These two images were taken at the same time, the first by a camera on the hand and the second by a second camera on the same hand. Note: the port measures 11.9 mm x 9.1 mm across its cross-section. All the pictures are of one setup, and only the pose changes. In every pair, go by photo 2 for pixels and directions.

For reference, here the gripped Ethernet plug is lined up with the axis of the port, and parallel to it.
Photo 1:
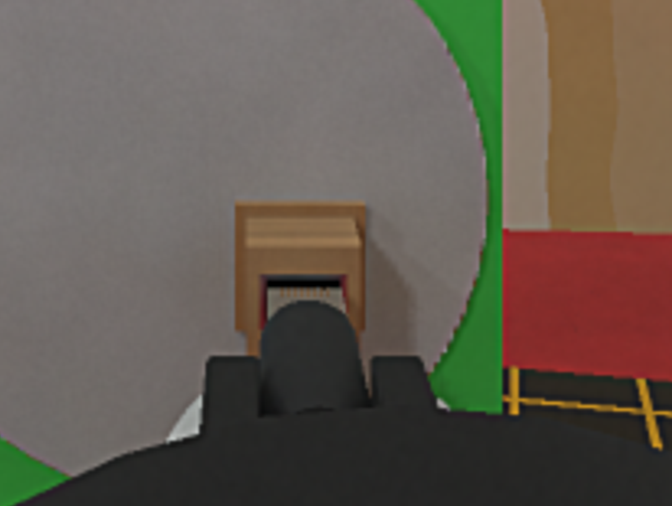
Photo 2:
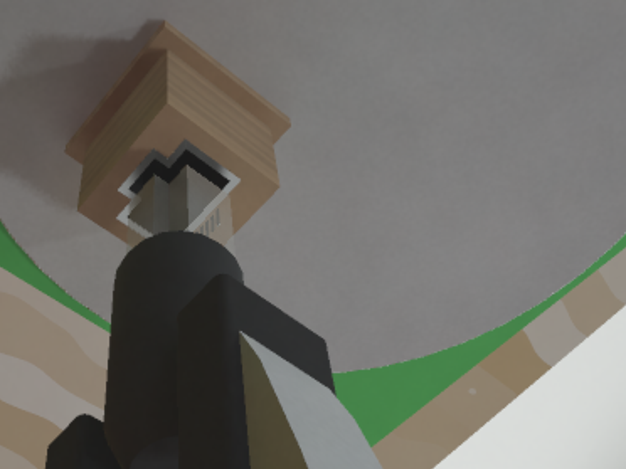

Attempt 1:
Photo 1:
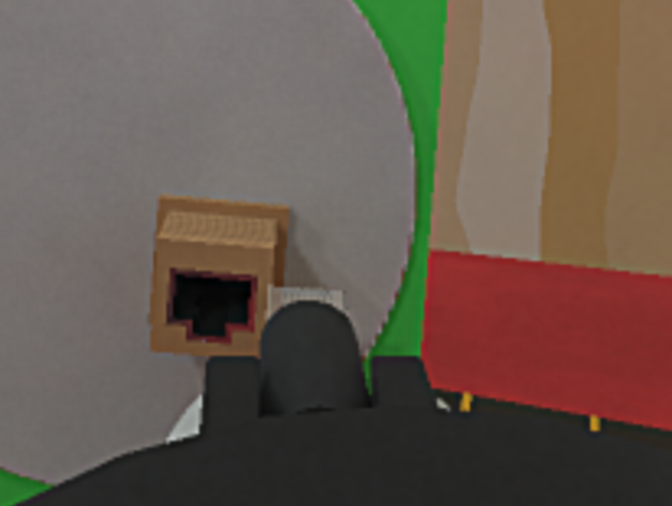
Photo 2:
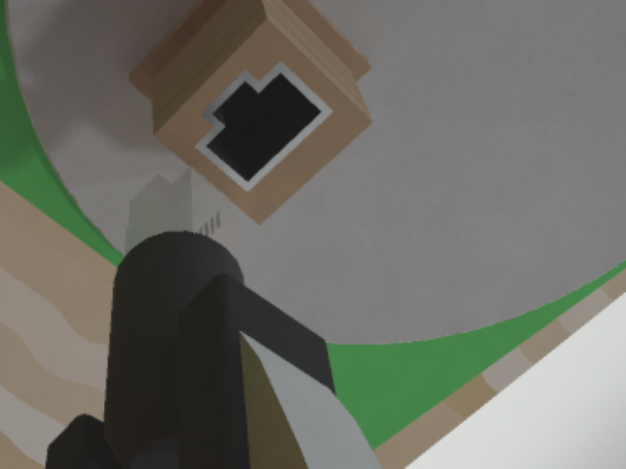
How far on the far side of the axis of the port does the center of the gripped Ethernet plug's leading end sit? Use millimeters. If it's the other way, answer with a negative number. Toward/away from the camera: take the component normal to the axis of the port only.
9
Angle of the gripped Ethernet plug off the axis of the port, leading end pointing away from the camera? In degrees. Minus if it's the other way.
-1

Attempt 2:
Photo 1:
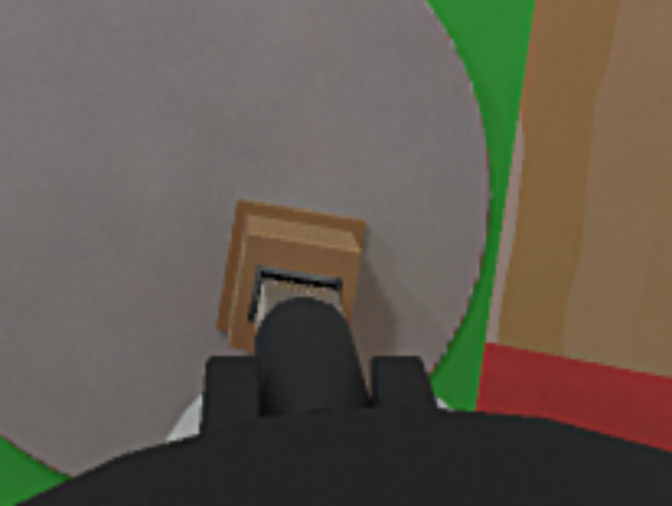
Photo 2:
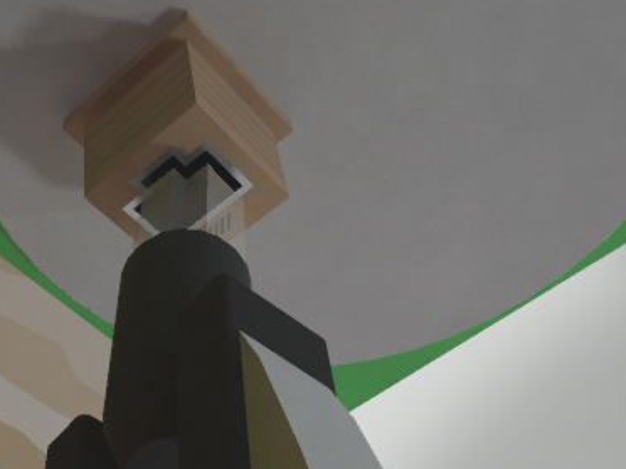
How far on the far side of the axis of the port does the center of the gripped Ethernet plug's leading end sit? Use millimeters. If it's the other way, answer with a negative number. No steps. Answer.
0
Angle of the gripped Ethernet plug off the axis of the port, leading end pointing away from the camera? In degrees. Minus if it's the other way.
4
